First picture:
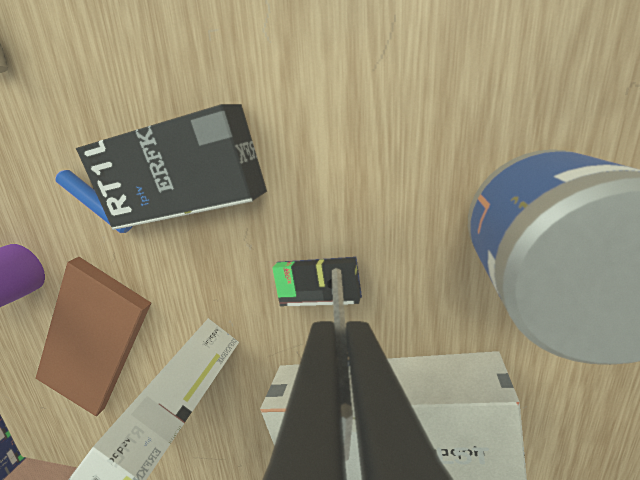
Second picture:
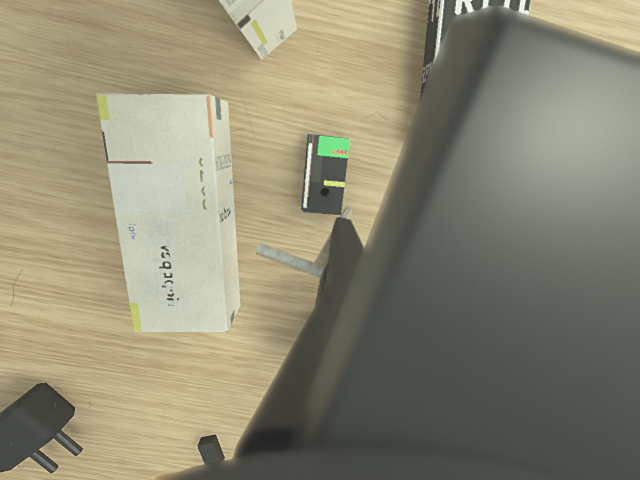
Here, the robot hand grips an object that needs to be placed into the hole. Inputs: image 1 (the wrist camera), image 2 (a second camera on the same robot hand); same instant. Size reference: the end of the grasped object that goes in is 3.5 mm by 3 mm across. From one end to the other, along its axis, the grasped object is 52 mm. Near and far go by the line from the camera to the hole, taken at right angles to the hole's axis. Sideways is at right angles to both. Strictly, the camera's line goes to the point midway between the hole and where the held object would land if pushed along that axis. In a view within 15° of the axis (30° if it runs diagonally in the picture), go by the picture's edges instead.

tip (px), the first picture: (336, 271)
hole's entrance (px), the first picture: (331, 284)
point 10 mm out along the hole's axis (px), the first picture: (326, 295)
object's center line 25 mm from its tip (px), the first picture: (339, 327)
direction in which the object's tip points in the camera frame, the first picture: [0.00, -0.55, 0.84]
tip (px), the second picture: (348, 210)
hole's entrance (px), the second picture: (324, 192)
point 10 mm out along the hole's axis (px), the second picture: (327, 196)
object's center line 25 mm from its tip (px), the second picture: (335, 234)
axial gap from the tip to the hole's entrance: 11 mm
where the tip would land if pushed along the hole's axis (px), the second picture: (344, 205)
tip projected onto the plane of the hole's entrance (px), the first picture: (341, 260)

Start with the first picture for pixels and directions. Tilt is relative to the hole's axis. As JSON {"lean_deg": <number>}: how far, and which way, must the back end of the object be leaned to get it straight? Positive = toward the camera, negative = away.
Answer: {"lean_deg": 11}

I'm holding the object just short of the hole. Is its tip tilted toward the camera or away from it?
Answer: Toward the camera.

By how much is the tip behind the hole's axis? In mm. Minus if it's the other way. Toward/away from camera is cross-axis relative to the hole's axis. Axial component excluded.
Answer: -10

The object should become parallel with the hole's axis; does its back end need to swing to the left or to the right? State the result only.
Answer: left

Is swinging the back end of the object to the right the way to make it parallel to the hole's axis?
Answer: no

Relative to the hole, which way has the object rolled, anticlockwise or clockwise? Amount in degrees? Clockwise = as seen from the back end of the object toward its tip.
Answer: Unclear from this view: somewhere between 17 deg clockwise and 11 deg anticlockwise. A closer look or another angle would help.
